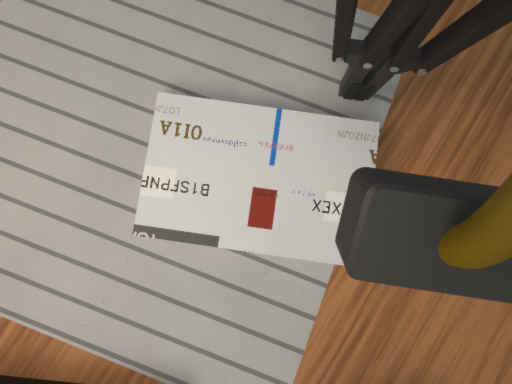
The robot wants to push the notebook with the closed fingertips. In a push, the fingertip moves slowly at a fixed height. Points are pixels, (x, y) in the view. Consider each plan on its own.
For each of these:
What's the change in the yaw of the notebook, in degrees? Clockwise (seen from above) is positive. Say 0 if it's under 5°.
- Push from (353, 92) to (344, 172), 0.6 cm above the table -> 19
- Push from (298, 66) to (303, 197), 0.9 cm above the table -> 30
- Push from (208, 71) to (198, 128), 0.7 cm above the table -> -12
